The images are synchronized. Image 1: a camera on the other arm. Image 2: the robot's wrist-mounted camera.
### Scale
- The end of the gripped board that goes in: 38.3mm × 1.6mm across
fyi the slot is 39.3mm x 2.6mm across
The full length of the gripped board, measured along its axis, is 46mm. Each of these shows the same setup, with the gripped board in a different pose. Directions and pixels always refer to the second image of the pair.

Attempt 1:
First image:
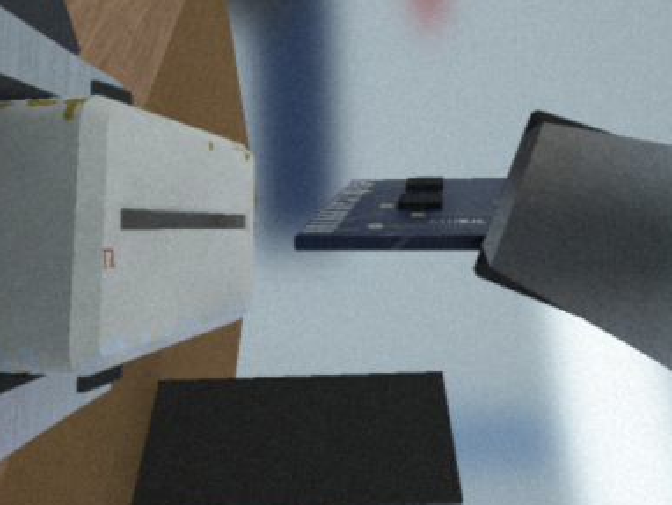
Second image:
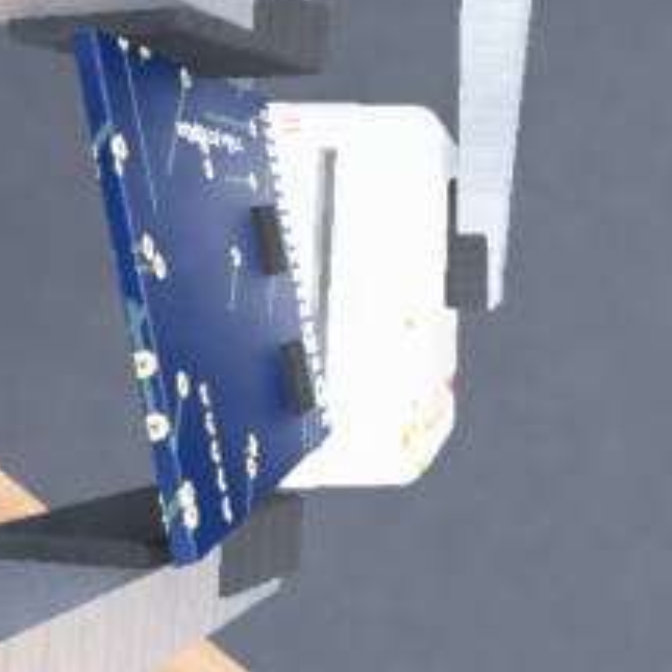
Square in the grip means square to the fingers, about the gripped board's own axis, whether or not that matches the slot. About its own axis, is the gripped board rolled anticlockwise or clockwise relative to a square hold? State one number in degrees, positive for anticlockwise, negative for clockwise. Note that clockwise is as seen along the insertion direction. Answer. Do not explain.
13
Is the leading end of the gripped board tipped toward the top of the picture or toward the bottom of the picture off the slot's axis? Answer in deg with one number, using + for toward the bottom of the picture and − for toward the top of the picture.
-3
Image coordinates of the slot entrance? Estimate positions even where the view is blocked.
(319, 295)

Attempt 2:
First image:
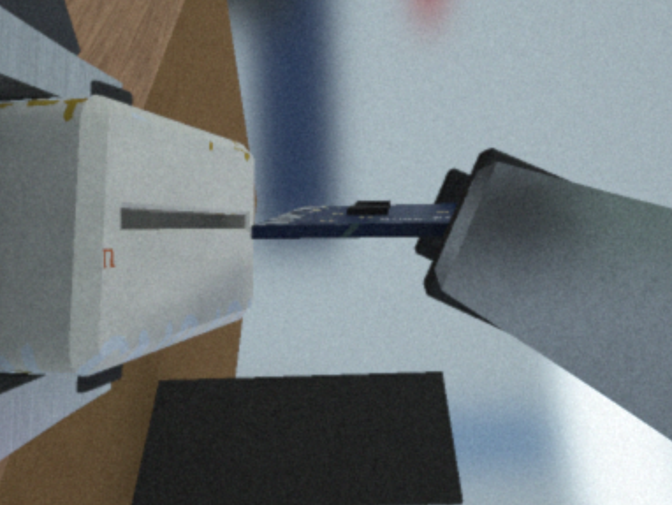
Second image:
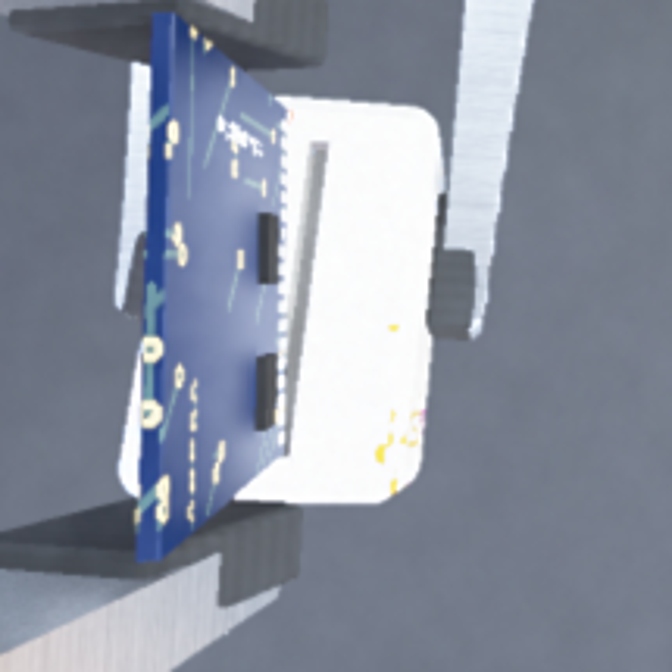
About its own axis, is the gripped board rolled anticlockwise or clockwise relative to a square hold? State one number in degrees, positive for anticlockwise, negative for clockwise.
2
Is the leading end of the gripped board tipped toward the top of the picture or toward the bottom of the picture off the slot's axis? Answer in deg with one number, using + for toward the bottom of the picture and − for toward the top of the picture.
-8
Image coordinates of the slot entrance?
(298, 292)

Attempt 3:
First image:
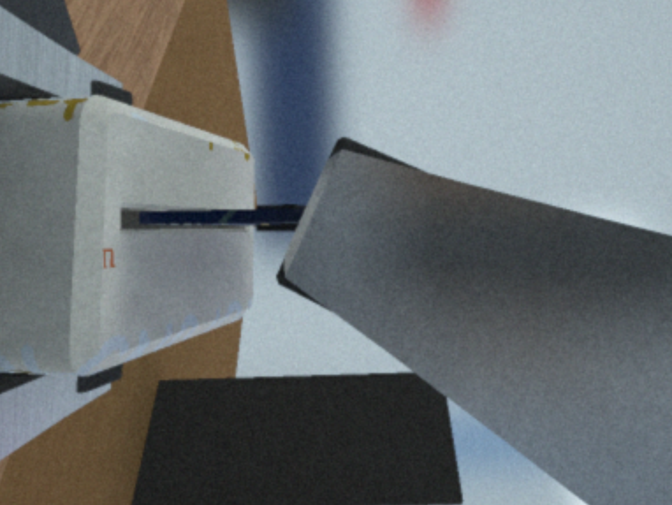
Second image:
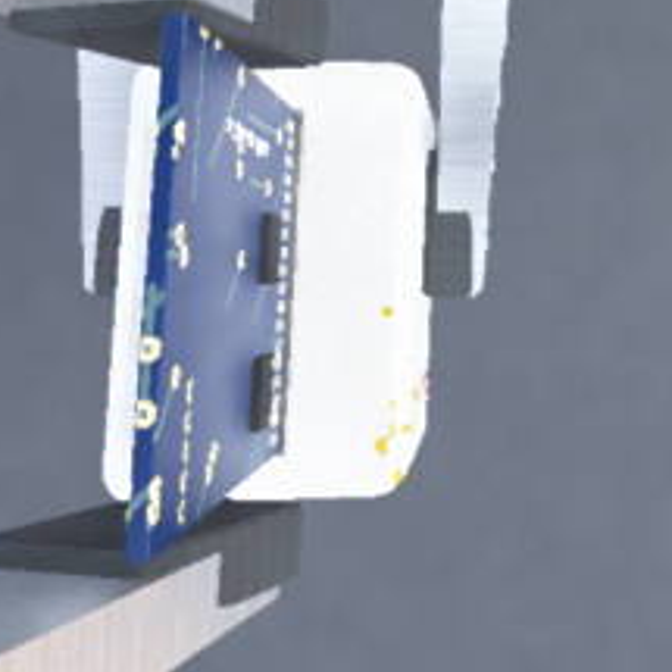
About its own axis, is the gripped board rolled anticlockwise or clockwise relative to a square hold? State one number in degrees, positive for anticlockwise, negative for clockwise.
0
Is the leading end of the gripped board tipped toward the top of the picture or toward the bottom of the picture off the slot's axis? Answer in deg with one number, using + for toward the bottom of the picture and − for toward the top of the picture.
0
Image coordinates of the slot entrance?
(281, 278)

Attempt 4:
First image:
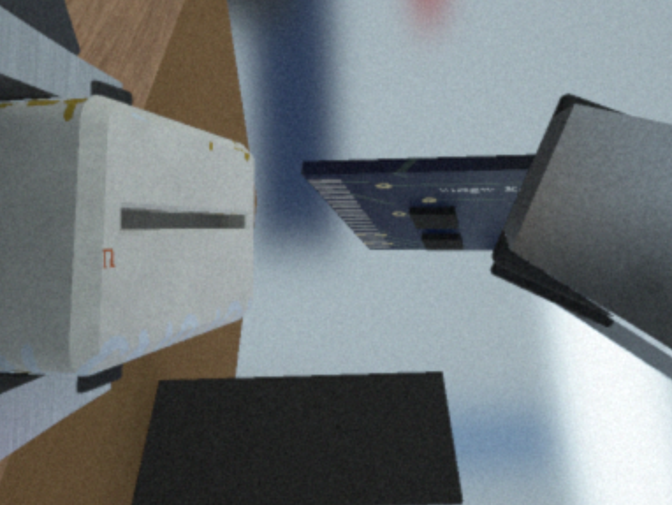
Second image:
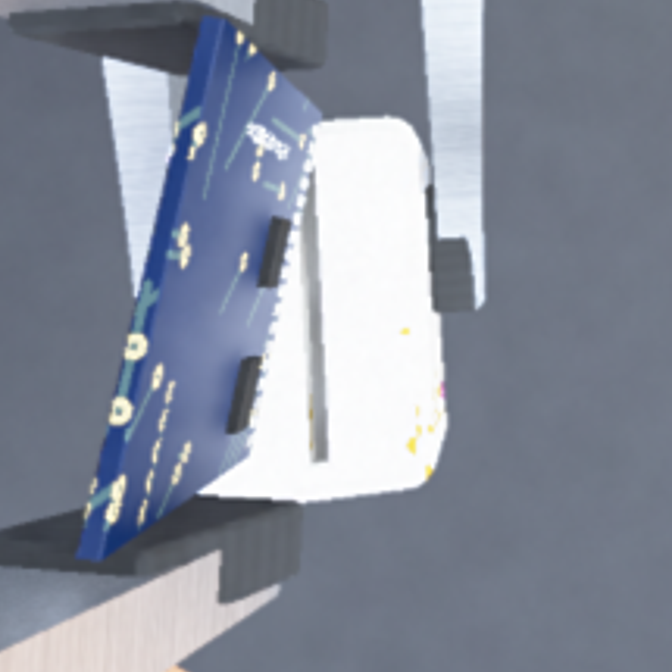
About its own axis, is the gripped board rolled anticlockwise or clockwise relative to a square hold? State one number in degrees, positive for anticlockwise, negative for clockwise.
-8
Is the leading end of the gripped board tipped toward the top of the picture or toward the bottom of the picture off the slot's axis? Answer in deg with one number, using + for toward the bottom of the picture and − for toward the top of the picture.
0
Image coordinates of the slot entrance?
(311, 311)

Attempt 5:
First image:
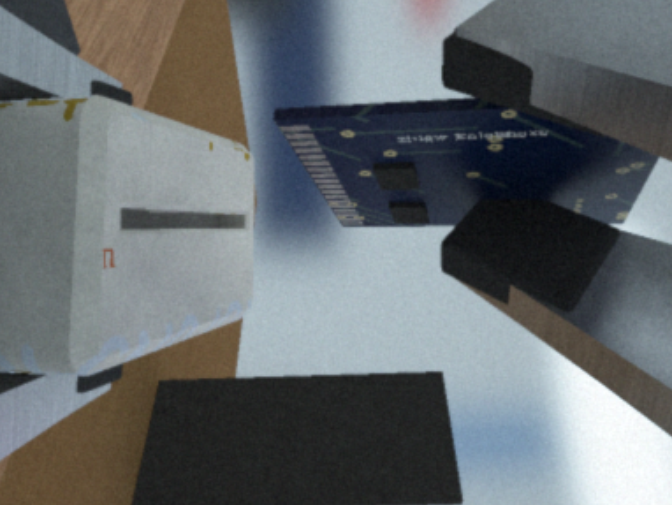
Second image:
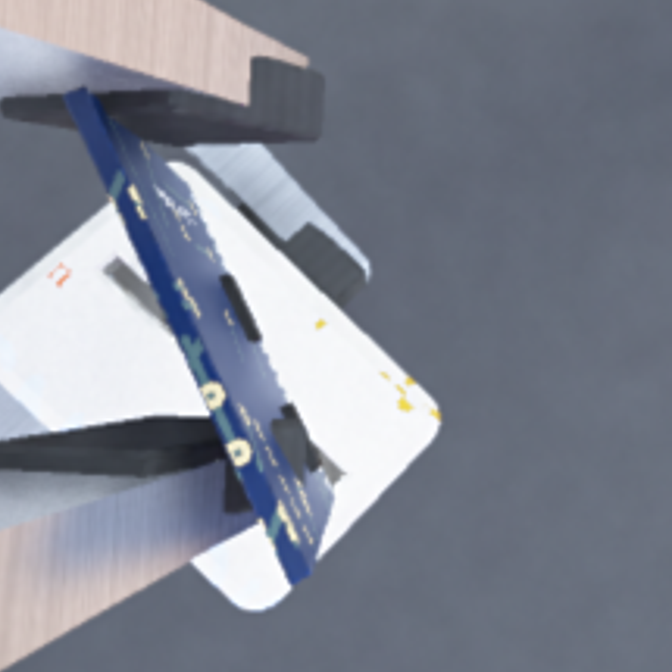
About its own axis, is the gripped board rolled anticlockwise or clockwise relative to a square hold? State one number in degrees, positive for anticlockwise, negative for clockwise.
27
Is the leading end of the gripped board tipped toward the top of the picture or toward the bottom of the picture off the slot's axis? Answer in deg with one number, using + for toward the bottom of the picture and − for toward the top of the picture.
0
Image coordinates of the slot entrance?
(224, 373)
